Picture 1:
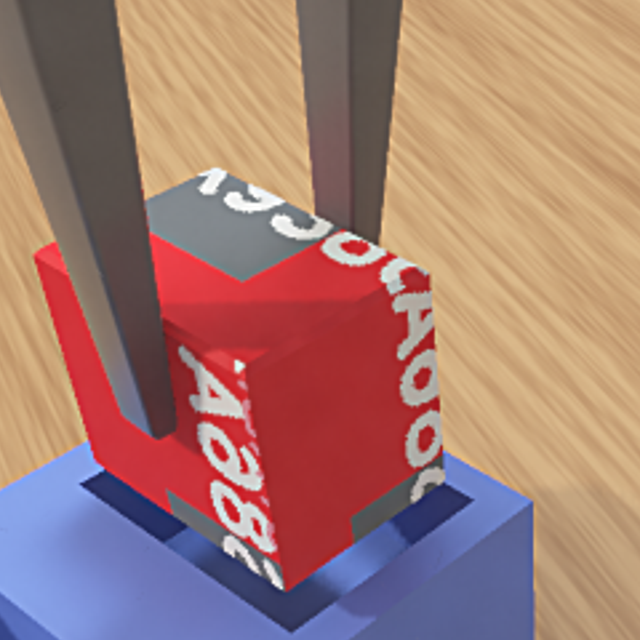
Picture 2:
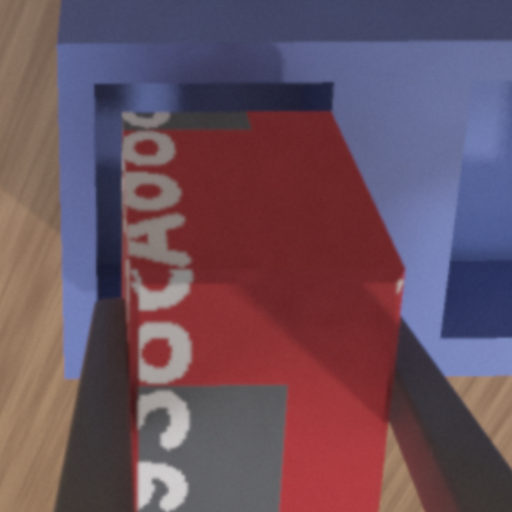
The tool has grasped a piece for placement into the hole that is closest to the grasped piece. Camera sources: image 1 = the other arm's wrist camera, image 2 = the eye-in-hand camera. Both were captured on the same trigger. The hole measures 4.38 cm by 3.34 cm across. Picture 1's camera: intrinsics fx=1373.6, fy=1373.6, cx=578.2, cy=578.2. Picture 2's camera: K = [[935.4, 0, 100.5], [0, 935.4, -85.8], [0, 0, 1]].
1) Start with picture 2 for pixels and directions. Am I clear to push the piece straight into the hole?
Yes. It's lined up and straight, so guide it straight in.
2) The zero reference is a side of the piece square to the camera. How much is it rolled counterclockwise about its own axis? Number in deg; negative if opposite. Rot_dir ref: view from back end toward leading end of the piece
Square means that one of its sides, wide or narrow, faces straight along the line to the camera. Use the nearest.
-11.5
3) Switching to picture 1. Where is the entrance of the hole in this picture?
(276, 492)
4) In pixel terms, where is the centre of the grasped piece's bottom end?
(270, 476)
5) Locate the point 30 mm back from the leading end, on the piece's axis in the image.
(234, 284)
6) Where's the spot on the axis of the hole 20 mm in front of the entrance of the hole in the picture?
(254, 373)
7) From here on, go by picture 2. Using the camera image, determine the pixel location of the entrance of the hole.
(209, 218)
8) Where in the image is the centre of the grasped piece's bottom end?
(221, 229)
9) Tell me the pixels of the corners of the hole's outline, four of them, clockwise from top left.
(94, 84), (334, 82), (314, 339), (96, 341)
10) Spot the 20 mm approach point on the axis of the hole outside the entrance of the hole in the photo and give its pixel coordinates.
(228, 315)
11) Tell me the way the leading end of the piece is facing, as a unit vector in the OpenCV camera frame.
[0.00, -0.30, 0.95]
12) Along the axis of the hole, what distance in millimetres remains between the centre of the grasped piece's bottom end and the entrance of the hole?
4 mm
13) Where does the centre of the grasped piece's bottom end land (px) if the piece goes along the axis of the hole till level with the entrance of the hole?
(217, 212)
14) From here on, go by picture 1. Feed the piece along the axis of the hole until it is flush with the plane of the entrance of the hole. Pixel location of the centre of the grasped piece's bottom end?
(274, 499)
